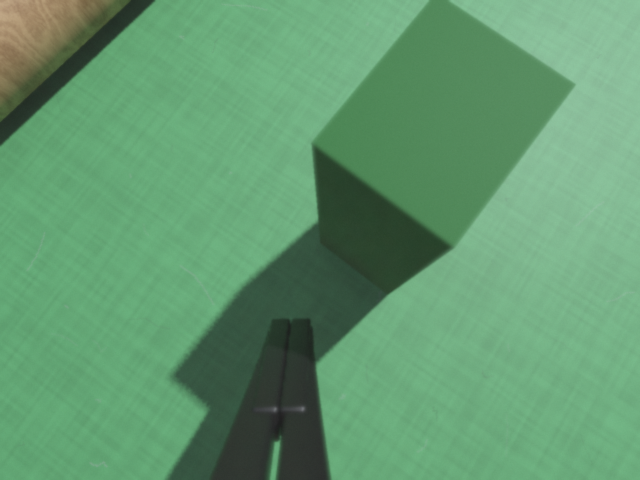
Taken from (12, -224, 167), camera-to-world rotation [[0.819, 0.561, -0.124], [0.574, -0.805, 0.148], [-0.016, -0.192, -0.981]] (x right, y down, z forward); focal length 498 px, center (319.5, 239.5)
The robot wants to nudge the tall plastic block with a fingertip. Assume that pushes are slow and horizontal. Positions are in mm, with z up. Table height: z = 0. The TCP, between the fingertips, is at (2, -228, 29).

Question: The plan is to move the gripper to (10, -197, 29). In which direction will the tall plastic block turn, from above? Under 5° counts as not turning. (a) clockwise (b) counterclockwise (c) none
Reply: b
